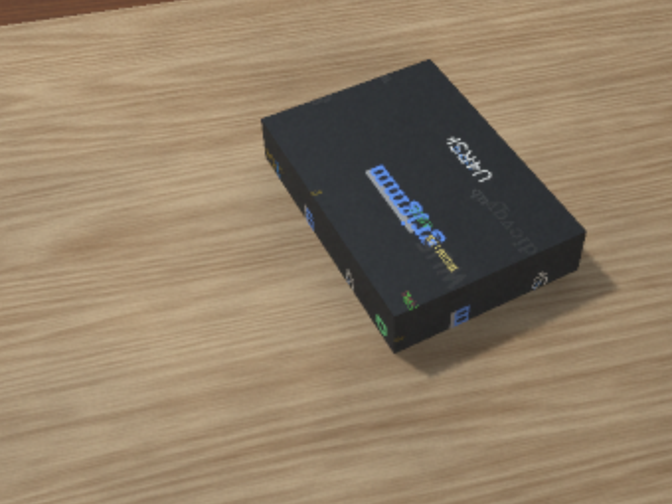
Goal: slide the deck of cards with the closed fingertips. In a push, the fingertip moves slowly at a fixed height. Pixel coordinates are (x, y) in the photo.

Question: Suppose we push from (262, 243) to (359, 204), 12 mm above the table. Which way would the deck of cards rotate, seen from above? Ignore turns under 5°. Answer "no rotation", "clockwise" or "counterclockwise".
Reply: no rotation
